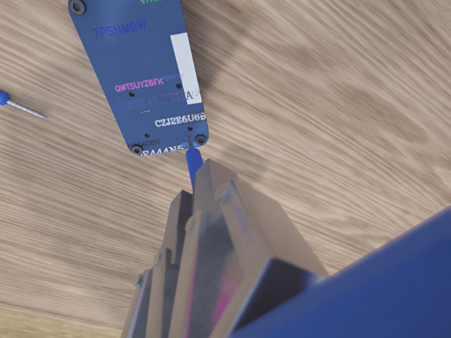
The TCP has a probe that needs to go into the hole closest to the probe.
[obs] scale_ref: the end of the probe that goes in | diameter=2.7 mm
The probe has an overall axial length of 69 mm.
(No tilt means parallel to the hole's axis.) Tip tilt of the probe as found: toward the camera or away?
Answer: As found, the tip is tilted 8° away from the camera.
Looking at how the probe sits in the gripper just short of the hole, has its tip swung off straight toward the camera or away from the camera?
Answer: Its tip has swung 8° away from the camera.
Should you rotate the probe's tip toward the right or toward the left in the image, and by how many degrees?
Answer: Toward the right, 8°
